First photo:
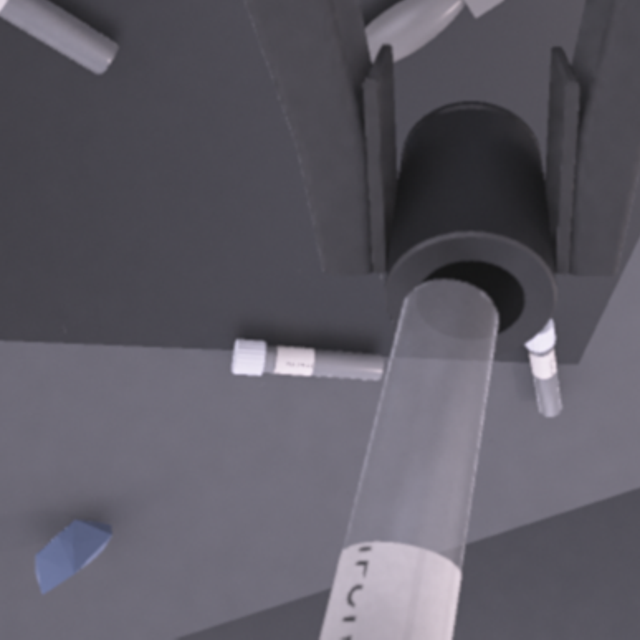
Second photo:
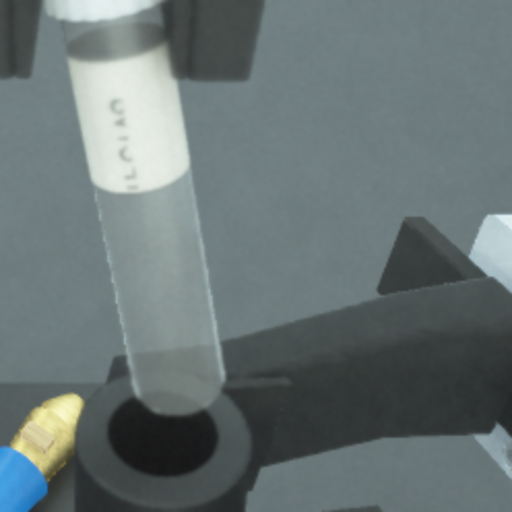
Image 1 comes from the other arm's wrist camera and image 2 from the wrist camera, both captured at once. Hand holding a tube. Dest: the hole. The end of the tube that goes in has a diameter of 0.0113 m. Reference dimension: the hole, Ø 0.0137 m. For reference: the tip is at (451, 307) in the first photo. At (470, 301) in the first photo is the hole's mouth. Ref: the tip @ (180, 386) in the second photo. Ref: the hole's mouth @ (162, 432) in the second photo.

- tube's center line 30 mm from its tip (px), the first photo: (402, 557)
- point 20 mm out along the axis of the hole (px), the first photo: (470, 430)
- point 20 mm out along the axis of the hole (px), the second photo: (168, 302)
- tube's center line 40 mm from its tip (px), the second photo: (126, 95)
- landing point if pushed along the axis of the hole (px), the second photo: (178, 412)
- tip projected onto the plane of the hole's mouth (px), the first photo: (452, 282)
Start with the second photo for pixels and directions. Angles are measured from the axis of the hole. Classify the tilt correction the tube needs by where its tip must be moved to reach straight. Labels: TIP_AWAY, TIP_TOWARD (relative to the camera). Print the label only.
TIP_AWAY
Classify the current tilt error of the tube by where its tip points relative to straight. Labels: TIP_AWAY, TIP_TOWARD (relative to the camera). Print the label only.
TIP_TOWARD
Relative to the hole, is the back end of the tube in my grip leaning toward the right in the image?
No
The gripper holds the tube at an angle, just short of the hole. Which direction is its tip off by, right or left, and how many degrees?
Right, 11 degrees
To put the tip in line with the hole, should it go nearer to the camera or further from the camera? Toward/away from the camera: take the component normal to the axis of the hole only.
nearer
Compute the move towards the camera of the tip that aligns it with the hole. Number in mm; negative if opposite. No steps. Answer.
3.4
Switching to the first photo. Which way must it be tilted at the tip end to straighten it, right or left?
left
